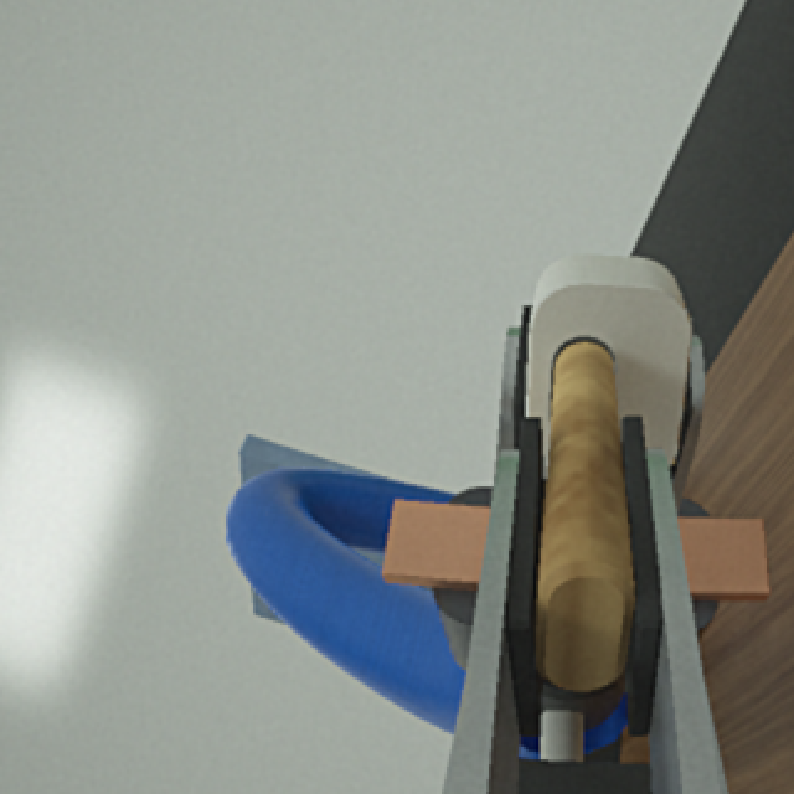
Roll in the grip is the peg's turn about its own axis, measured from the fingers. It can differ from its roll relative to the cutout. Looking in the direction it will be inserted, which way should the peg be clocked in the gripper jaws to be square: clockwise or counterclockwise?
Counterclockwise
